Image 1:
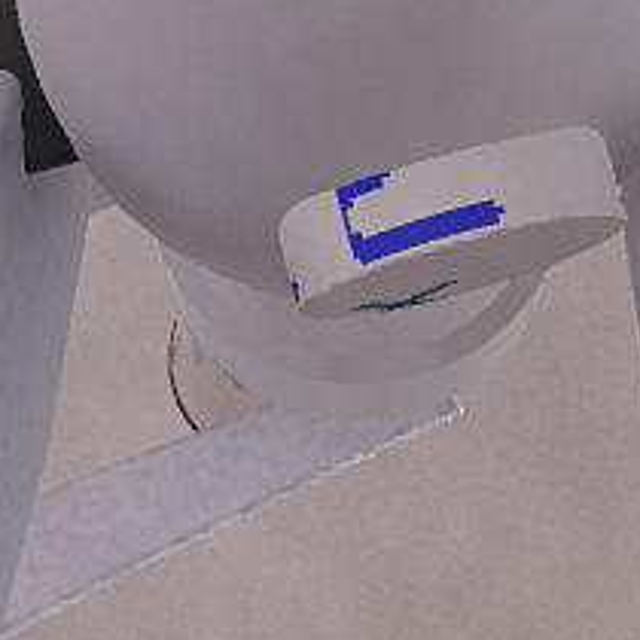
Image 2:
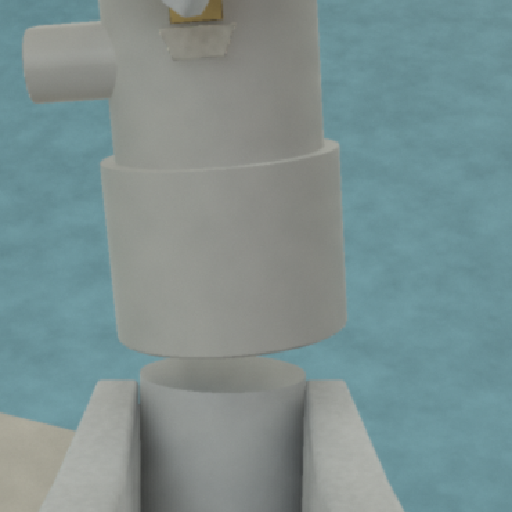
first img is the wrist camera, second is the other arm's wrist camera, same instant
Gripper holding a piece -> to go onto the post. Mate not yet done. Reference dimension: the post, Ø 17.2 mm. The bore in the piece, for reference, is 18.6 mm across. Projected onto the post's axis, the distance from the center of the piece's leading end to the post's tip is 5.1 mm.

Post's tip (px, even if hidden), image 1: (385, 210)
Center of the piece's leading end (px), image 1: (358, 229)
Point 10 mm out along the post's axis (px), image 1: (399, 191)
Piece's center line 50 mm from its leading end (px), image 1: (361, 30)
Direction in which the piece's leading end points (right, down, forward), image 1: [-0.03, 0.22, 0.98]
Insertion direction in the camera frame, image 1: [-0.10, 0.15, 0.98]
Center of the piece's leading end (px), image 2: (232, 328)
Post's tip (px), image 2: (222, 372)
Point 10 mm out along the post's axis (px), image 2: (224, 276)
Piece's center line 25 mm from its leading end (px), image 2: (213, 71)
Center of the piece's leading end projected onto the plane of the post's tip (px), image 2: (231, 378)
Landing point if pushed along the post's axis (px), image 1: (352, 238)
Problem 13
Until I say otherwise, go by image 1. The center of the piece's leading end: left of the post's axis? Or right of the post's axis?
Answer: Left
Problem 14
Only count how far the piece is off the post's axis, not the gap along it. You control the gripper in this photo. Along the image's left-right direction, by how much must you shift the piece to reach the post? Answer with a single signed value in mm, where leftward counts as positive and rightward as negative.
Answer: -2.0 mm
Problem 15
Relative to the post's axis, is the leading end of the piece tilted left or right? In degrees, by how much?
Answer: Right, 4°
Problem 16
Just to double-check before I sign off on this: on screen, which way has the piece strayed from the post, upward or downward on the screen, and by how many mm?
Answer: Downward, 1.7 mm
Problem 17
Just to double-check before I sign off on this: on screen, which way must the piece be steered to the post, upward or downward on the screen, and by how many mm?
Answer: Upward, 1.7 mm
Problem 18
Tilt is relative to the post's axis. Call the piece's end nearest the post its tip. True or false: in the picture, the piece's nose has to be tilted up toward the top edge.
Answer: True
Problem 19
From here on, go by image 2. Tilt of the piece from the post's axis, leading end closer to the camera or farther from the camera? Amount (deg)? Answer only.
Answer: Farther, 2°
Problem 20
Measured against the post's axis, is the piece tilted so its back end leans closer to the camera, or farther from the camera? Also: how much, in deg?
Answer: Closer, 2°
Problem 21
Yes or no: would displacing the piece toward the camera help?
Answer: No
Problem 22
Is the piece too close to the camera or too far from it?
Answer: Too close
